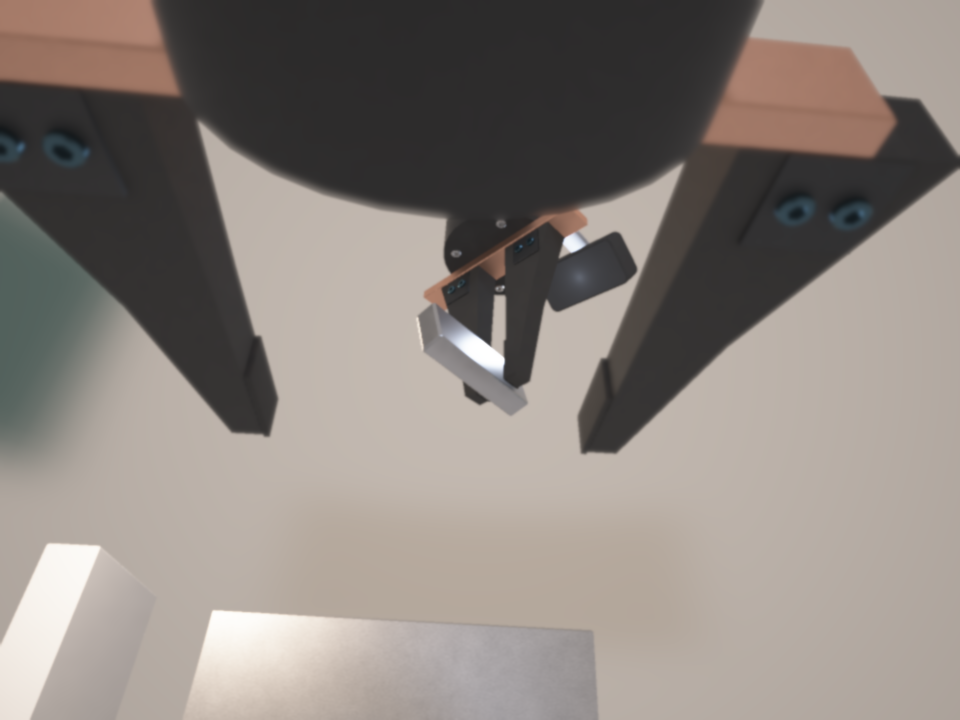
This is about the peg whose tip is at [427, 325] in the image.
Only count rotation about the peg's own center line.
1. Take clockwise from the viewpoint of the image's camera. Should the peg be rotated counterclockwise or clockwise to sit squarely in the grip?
Clockwise
